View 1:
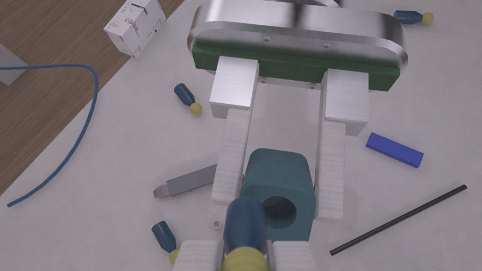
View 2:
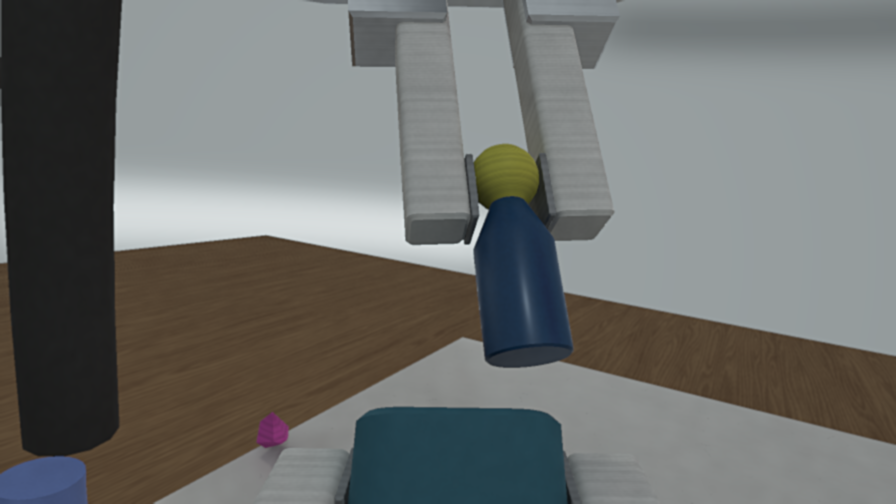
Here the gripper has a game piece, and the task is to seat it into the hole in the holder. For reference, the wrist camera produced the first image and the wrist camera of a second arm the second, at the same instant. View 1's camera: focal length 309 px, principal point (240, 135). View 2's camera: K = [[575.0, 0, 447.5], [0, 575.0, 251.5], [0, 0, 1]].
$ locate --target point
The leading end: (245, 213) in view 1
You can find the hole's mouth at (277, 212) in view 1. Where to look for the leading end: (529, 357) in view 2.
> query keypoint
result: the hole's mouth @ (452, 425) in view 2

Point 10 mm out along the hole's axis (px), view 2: (453, 373)
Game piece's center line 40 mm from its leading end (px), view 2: (504, 179)
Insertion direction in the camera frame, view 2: [-0.02, 0.87, -0.49]
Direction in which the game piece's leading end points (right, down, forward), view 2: [0.08, 0.91, -0.41]
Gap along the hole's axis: 12.0 mm
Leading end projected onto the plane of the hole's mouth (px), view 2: (532, 421)
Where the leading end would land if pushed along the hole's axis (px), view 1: (248, 200)

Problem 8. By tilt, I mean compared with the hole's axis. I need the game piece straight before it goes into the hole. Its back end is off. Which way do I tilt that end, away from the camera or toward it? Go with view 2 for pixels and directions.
Away from the camera.

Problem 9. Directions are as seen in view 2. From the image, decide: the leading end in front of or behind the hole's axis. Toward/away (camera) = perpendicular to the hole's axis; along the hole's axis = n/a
In front

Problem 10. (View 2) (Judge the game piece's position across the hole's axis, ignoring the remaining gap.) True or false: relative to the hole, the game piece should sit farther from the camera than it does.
True

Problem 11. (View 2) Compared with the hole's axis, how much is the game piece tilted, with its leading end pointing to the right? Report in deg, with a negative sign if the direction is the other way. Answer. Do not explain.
5.3
